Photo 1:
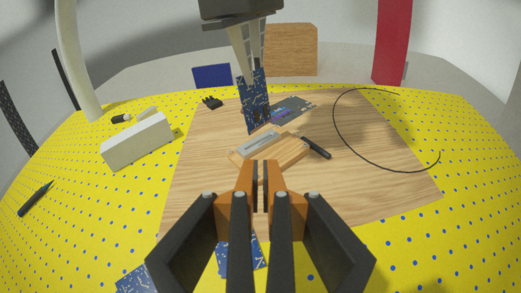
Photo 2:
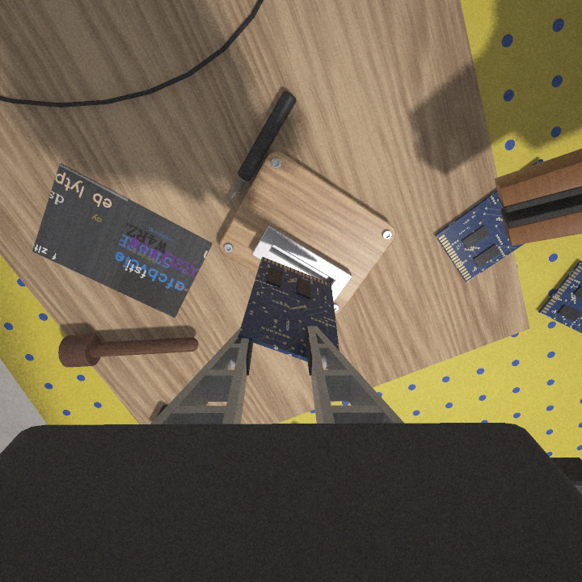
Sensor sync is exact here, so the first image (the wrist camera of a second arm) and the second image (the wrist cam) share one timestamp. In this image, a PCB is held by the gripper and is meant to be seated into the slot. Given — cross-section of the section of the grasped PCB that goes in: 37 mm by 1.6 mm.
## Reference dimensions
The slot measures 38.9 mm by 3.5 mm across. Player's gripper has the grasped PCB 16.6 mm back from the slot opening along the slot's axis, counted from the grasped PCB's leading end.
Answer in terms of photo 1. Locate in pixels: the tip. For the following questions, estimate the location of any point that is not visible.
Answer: (260, 127)

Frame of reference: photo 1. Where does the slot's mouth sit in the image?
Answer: (258, 141)

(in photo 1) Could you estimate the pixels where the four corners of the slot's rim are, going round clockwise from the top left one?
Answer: (244, 148), (270, 133), (272, 134), (245, 149)

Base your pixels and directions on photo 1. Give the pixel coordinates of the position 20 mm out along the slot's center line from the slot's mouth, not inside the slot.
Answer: (256, 127)

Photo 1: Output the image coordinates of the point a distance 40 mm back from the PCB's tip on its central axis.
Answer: (254, 94)

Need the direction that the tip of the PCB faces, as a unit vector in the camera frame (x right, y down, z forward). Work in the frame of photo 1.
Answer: [0.16, 0.81, 0.56]

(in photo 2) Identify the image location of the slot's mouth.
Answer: (302, 265)

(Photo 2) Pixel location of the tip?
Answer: (296, 271)

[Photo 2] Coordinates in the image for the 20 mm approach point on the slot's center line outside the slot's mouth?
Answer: (305, 278)

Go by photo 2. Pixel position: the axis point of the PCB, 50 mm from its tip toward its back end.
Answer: (292, 329)

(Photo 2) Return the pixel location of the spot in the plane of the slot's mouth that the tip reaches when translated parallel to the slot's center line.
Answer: (295, 261)

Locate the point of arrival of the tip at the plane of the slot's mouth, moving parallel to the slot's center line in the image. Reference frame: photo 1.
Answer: (262, 139)

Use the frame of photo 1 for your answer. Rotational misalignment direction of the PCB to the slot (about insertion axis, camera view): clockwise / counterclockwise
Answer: counterclockwise

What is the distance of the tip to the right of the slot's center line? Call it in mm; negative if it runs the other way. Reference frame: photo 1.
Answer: +4.2

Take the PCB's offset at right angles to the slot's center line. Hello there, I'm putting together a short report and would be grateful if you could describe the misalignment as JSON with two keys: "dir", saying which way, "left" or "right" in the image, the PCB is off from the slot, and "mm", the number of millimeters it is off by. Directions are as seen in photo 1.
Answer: {"dir": "right", "mm": 4.2}

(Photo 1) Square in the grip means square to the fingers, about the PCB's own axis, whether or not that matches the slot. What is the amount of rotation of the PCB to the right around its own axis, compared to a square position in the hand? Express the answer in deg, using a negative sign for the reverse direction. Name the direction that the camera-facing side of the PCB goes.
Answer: -21

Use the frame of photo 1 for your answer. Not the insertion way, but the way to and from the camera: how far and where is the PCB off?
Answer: 2.6 mm too far from the camera

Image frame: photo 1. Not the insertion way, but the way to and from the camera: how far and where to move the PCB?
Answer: 2.6 mm closer to the camera

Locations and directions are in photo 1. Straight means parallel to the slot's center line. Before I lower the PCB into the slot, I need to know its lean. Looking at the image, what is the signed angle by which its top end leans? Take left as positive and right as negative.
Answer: 3°

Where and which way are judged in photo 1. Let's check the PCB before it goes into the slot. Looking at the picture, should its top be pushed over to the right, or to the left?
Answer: Right

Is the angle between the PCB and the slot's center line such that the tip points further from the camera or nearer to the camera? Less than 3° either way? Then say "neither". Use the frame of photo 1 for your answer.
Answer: nearer

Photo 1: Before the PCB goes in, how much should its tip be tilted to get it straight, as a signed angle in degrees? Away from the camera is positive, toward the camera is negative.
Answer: +6°
